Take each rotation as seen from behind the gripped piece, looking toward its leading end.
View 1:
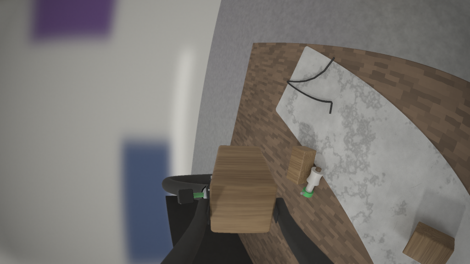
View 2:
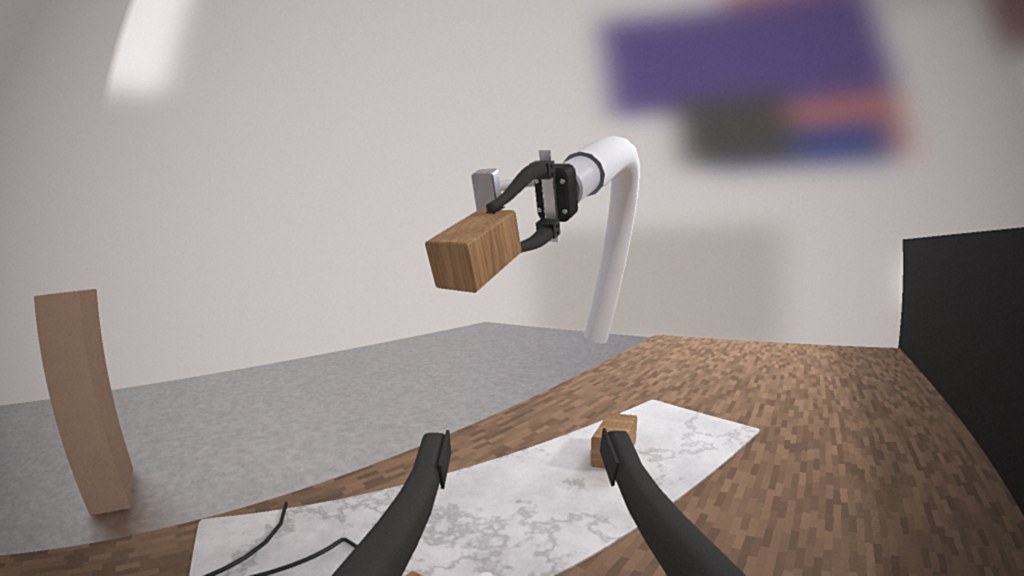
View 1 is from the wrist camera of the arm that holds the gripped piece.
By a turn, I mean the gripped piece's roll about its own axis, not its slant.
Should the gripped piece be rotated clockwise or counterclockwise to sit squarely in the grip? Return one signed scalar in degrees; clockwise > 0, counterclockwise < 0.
-2
